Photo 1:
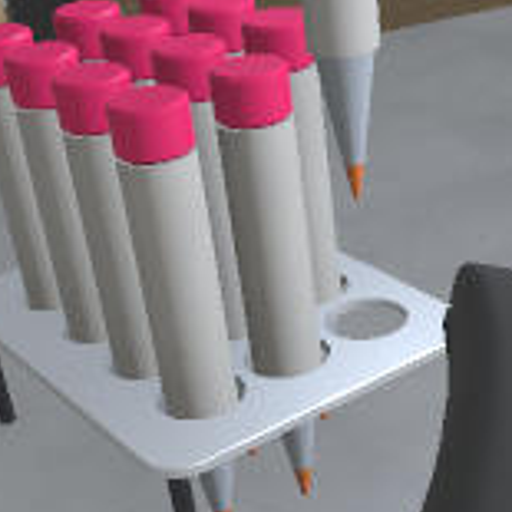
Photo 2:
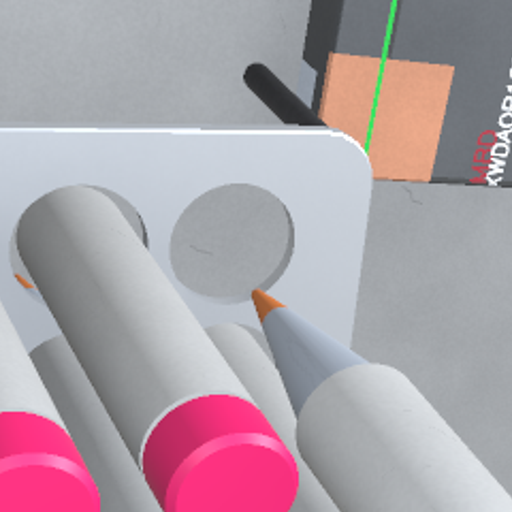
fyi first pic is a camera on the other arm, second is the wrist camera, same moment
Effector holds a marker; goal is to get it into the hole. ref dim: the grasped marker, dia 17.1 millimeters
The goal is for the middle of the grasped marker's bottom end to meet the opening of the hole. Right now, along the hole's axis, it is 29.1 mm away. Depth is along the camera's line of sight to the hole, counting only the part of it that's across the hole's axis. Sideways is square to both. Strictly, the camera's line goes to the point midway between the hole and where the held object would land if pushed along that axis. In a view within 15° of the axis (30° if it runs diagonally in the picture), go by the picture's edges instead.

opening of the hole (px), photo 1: (366,318)
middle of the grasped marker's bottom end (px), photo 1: (356,197)
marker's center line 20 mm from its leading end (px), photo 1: (349,119)
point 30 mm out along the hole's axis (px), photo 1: (356,209)
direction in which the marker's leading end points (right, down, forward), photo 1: [0.09, 0.83, 0.55]
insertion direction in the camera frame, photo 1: [0.09, 0.83, 0.55]
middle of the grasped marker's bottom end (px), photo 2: (256,294)
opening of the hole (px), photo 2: (233,245)
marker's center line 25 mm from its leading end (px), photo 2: (321,376)
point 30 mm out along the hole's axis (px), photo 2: (300,329)
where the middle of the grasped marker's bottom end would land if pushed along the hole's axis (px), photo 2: (193,213)
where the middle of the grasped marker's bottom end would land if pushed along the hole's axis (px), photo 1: (366,301)

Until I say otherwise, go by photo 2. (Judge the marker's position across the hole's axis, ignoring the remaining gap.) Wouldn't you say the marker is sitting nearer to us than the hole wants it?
Yes

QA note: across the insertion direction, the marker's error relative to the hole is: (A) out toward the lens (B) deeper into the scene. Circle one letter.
A

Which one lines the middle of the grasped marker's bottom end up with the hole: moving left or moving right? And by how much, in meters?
0.002 m right

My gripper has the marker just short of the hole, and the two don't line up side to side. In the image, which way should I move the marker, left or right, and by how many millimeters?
Right, 2 mm
